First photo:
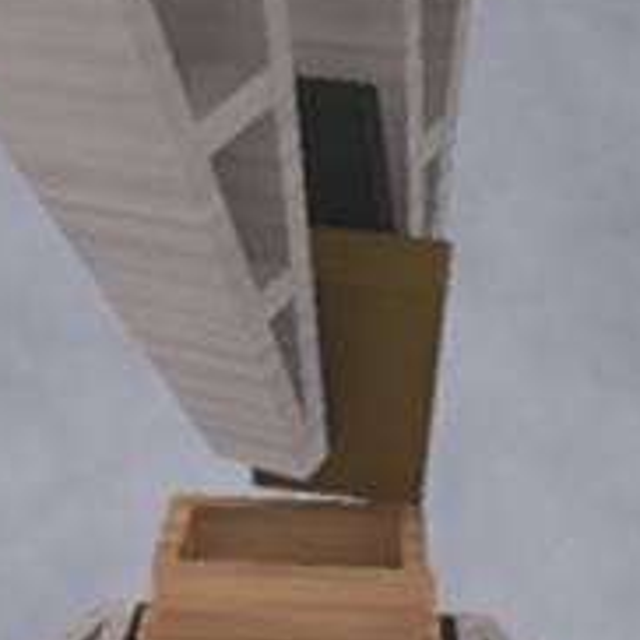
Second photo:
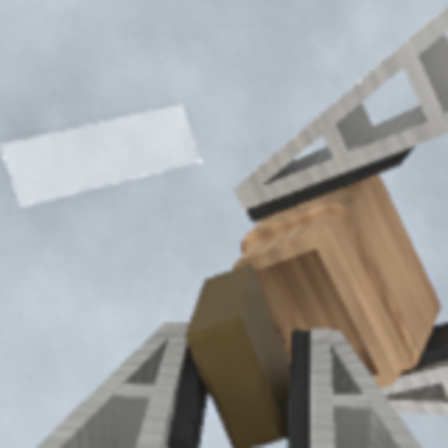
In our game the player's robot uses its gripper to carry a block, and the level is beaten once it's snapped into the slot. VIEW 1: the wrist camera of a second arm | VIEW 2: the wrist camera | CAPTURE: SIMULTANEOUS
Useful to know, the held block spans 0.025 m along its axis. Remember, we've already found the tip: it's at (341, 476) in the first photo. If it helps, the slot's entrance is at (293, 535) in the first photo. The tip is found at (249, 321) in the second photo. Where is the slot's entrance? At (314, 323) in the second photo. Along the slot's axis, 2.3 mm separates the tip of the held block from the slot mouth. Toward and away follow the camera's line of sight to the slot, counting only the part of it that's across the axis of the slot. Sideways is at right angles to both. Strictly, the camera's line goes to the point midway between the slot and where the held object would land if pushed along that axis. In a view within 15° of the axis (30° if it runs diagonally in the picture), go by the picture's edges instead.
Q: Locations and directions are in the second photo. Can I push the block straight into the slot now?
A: Not yet. Tilt the block's rear end 9.4° left and 17.4° away from the camera, pivoting on its tip. Roll it 5.6° counterclockwise, as seen from its rear end. Move the block 7.3 mm right and 4.5 mm towards the camera. Then guide it straight in.
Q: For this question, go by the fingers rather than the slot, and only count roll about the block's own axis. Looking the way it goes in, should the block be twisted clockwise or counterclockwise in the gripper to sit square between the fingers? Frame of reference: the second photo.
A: It should be twisted clockwise in the gripper.
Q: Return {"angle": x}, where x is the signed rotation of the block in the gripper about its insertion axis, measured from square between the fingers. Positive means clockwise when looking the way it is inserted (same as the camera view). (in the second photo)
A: {"angle": -22.8}
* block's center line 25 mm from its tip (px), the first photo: (351, 254)
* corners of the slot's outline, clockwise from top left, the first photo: (192, 504), (402, 512), (404, 569), (176, 560)
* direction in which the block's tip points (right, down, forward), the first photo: [-0.02, 0.65, 0.76]
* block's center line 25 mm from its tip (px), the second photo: (237, 388)
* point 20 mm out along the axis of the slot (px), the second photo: (265, 395)
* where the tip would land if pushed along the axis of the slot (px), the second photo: (254, 314)
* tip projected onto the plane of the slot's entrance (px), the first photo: (340, 499)
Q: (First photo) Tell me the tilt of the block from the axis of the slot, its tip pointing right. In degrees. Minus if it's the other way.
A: 0.0
